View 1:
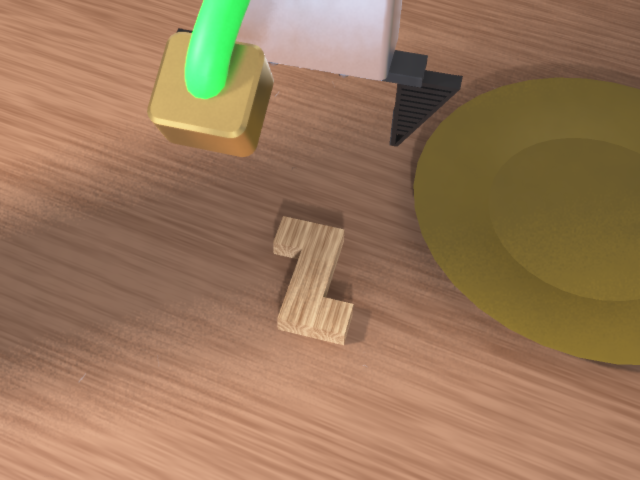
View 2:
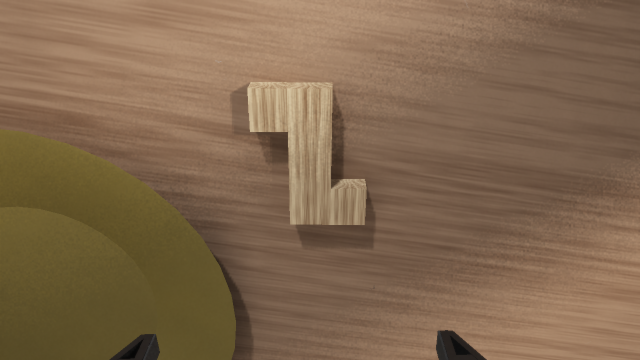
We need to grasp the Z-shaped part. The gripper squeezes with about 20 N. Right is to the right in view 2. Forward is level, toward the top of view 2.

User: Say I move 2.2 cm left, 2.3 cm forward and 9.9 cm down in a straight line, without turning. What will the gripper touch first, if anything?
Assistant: Nothing
